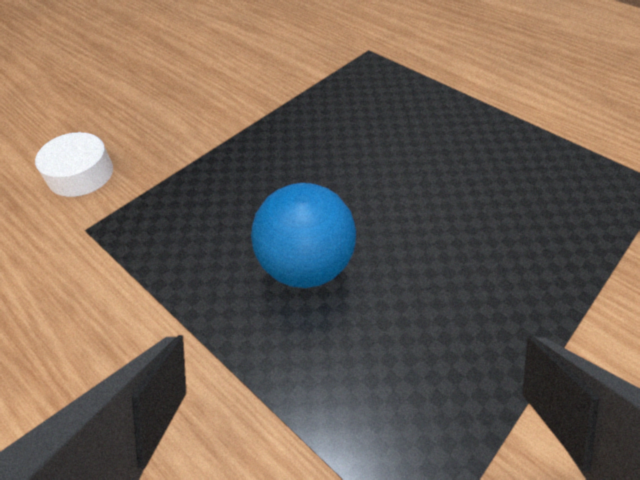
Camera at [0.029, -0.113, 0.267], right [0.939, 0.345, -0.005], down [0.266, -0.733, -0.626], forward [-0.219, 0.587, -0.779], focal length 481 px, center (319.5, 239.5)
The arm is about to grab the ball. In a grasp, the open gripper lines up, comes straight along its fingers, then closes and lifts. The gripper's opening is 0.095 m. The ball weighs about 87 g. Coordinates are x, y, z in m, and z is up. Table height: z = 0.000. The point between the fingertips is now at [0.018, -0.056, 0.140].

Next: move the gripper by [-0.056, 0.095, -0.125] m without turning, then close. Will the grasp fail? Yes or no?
Yes

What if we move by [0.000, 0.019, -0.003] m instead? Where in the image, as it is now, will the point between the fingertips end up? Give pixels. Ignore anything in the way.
[372, 315]
